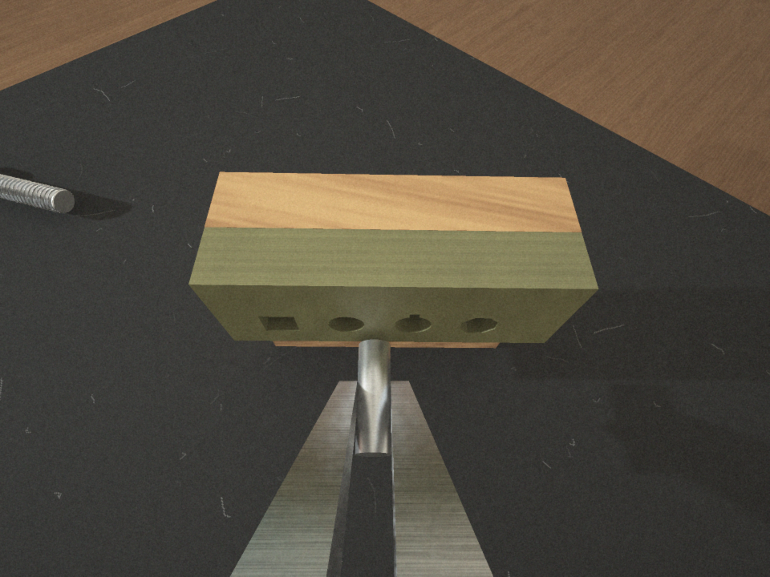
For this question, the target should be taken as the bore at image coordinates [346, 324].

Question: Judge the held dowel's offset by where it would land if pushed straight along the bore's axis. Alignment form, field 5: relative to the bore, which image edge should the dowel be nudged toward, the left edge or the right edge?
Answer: Left edge
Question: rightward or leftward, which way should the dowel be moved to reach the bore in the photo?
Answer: leftward
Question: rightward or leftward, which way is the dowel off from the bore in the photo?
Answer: rightward
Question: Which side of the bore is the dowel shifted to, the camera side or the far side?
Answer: The far side, 14.1 mm.
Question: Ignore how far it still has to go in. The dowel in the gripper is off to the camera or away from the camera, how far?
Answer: Away from the camera, 14.1 mm.
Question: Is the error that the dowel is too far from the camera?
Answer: Yes
